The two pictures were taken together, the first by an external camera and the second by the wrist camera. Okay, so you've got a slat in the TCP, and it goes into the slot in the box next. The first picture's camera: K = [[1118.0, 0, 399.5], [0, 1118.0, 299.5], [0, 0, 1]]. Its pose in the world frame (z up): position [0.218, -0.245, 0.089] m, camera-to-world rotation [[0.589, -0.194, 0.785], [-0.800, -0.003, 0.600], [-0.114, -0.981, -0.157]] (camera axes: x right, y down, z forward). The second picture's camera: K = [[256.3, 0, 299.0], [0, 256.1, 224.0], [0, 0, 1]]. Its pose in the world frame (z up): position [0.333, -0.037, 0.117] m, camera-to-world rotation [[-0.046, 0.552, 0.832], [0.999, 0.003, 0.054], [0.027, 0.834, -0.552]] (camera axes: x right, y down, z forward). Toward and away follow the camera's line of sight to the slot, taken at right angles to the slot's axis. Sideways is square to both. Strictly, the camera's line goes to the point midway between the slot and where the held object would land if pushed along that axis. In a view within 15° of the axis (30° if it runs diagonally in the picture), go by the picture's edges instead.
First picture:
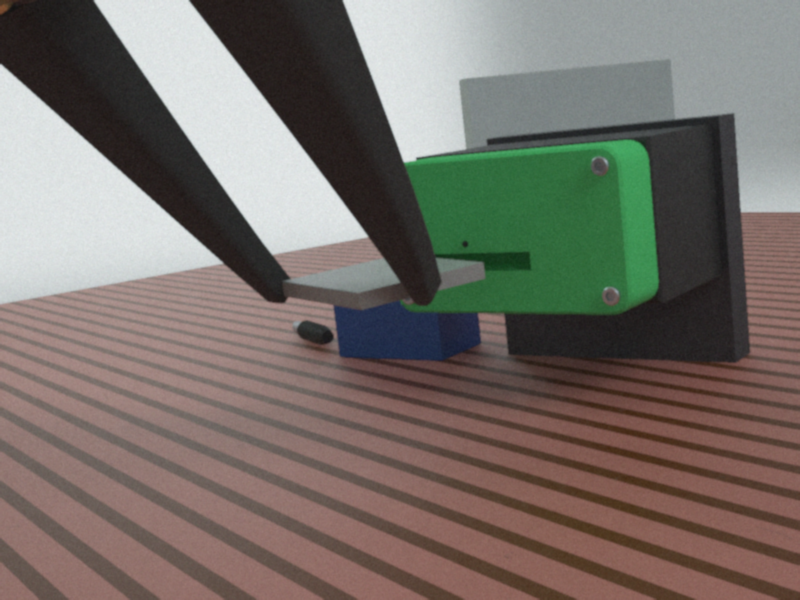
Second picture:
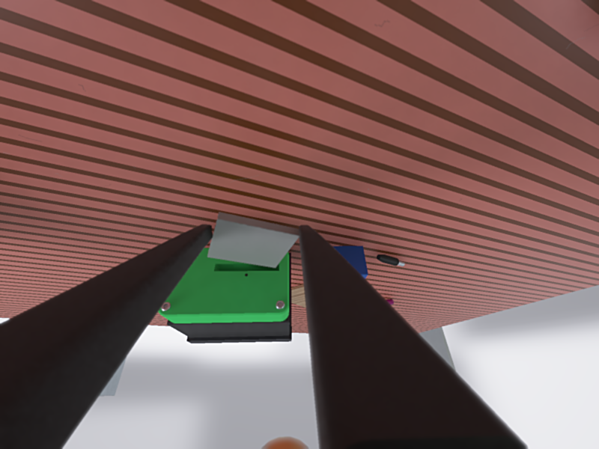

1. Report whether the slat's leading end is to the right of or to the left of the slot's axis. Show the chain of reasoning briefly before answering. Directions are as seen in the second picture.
Leading end at x=243, y=259, slot at x=247, y=267
Gap along the axis ≈ 14.9 mm
Pushed straight in, it lands at x=246, y=269
Its miss has a component of 1.3 px left
Scale that way ≈ 1.54 px/mm
Offset = 1.3 / 1.54 = 0.8 mm
Answer: left
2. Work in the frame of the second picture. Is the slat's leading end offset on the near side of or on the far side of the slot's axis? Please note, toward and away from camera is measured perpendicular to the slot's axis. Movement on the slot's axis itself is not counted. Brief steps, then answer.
The second picture: leading end at x=243, y=259, slot at x=247, y=267
The first picture: leading end at x=440, y=265, slot at x=467, y=262
Let g be the gap along the axis, d the offset away from the second picture's camera, and s the offset to the right in the second picture
s ≈ -0.9 mm
In the second picture it looks 5.3 mm out along the axis: 0.43 g + 0.9 d + 0.01 s = 5.3
In the first picture it looks 7.8 mm out along the axis: 0.56 g - 0.1 d + 0.82 s = 7.8
Solving: g = 15.0 mm, d = -1.3 mm
Answer: near side
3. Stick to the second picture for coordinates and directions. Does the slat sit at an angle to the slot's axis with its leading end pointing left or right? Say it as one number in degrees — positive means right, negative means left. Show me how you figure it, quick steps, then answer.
Leading end at x=243, y=259
30 mm back along its center line: x=255, y=234
If it were straight, that would be at x=234, y=234
The difference has a component of 19.7 px right
At about 1.95 px/mm, that's 19.7 / 1.95 = 10.1 mm
Its tail end leans asin(10.1 / 30) = 20° that way, so its leading end points left
Answer: -20
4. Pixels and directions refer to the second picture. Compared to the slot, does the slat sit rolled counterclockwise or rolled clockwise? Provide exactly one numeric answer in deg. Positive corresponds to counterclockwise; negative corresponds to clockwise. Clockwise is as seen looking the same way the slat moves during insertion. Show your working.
Across its leading end, its midline runs from x=207, y=253 to x=275, y=264
Matched to the slot, that would run from x=207, y=254 to x=275, y=264
So it's rolled about 0°
Answer: 0
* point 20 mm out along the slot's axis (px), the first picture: x=429, y=274
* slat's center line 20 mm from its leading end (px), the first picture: x=381, y=279
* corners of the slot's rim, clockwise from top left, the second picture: x=215, y=263, x=279, y=263, x=279, y=270, x=213, y=271
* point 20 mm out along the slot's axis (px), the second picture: x=242, y=253
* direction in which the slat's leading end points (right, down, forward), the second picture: [-0.39, 0.54, 0.75]
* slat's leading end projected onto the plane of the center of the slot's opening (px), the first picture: x=468, y=257
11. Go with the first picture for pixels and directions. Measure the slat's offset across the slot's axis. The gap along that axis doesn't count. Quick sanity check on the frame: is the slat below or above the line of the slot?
Above
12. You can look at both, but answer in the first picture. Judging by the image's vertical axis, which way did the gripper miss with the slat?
Up
